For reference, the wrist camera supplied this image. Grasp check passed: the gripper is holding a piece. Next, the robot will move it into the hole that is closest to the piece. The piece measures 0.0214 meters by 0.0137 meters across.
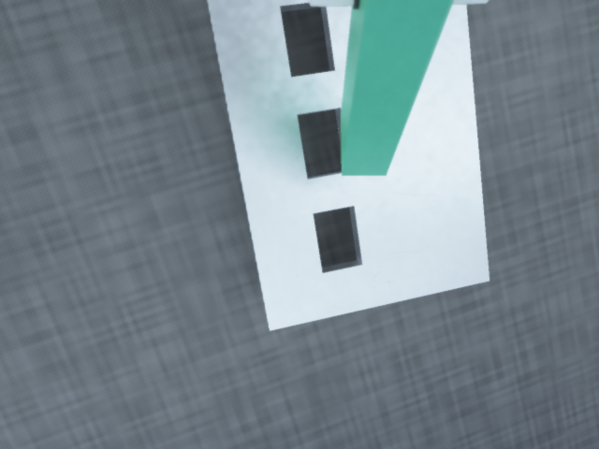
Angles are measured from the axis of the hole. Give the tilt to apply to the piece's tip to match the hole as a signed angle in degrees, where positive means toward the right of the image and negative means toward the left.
-11°
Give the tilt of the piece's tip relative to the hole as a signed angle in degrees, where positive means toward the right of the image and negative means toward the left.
+11°
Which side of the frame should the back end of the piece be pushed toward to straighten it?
Right
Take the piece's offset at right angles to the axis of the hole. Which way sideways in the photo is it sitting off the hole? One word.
right
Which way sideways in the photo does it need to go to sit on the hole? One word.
left
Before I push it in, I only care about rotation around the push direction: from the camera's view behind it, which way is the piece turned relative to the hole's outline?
Clockwise
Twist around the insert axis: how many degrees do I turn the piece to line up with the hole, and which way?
12°, counterclockwise
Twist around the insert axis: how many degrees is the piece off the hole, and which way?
12°, clockwise
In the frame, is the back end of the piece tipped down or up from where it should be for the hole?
up
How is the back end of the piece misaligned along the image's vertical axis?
Tilted up
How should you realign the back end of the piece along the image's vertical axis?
Tilt it down
